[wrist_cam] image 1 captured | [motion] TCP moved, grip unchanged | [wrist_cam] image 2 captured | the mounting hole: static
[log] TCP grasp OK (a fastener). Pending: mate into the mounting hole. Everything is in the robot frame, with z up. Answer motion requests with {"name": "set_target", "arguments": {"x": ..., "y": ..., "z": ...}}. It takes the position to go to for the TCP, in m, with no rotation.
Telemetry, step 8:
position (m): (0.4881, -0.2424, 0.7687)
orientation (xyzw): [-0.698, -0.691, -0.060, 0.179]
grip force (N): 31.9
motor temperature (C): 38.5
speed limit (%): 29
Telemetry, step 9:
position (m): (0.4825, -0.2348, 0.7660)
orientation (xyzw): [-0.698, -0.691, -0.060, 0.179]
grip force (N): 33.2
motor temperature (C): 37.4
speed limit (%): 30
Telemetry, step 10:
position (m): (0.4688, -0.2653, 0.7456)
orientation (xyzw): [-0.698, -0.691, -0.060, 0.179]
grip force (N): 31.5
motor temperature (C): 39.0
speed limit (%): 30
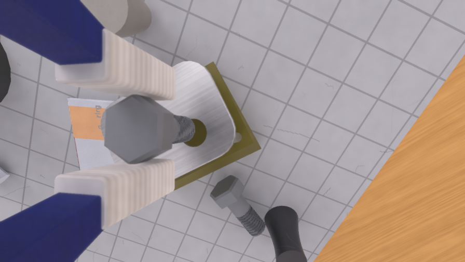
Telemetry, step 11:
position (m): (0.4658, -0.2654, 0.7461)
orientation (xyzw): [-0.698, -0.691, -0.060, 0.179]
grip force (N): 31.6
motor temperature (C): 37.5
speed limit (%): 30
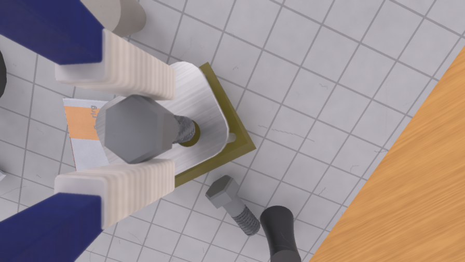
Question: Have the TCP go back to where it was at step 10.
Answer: {"name": "set_target", "arguments": {"x": 0.4688, "y": -0.2653, "z": 0.7456}}
